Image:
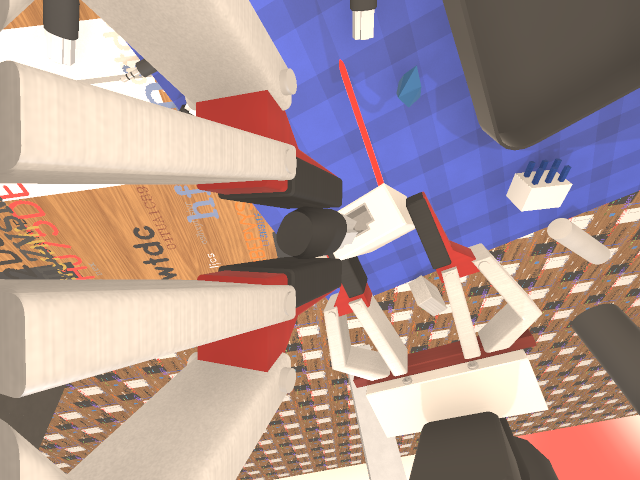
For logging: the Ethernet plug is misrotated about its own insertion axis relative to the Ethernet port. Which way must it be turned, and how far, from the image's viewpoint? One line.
clockwise 32.6 degrees
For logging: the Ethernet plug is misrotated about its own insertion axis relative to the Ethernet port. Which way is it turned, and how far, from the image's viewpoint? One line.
counterclockwise 32.6 degrees
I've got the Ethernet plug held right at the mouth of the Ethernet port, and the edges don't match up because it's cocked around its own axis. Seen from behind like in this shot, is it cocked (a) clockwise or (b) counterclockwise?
b
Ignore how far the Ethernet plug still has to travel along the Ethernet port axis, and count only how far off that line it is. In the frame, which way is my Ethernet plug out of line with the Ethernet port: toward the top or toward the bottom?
bottom
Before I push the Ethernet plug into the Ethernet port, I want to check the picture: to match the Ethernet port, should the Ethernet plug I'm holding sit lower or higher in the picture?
higher
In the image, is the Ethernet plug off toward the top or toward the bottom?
Bottom
